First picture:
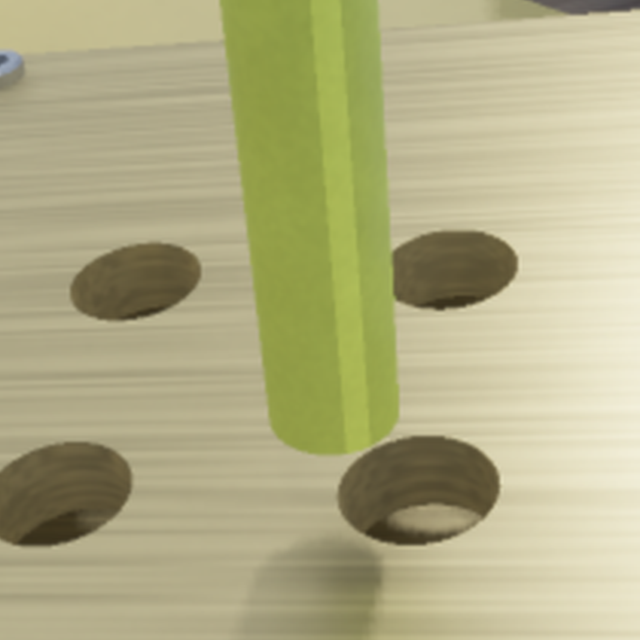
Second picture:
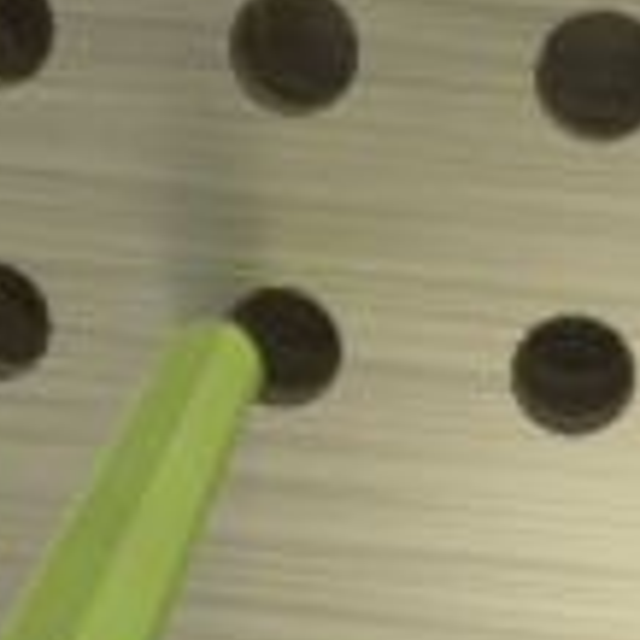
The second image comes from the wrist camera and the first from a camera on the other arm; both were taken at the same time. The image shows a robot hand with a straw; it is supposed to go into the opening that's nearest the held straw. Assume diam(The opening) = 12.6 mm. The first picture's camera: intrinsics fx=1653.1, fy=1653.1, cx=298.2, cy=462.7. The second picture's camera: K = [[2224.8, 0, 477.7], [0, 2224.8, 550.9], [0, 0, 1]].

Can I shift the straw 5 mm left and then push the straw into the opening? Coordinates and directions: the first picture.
No. That move goes the wrong way. Tilt the straw's rear end 4° left, pivoting on its leading end. Move the straw 5 mm right. Then push it straight in.
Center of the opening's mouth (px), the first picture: (418, 488)
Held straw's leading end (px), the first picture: (334, 413)
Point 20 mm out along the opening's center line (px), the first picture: (389, 274)
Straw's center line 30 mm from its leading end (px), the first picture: (302, 40)
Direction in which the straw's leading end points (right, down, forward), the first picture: [0.08, 0.76, 0.65]
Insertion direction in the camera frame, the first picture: [0.15, 0.75, 0.65]
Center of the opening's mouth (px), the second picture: (279, 348)
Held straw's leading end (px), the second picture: (210, 368)
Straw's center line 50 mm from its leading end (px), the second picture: (131, 536)
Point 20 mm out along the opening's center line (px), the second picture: (245, 403)
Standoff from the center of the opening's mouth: 8 mm
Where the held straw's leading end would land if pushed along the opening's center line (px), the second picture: (225, 347)
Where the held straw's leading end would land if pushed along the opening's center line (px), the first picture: (348, 492)
